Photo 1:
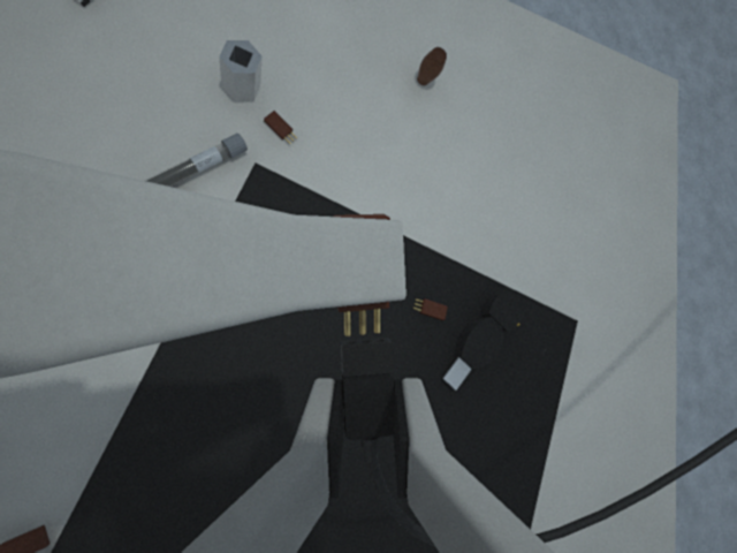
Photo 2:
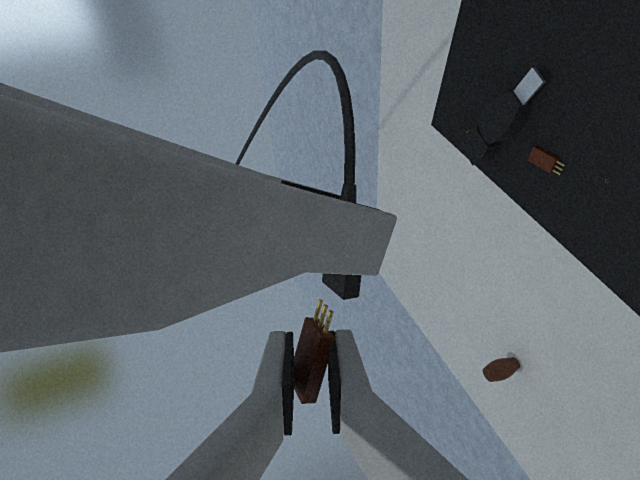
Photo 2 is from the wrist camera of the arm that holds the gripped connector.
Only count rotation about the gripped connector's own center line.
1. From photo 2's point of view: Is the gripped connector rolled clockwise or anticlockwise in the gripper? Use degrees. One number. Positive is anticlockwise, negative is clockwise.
+22.3
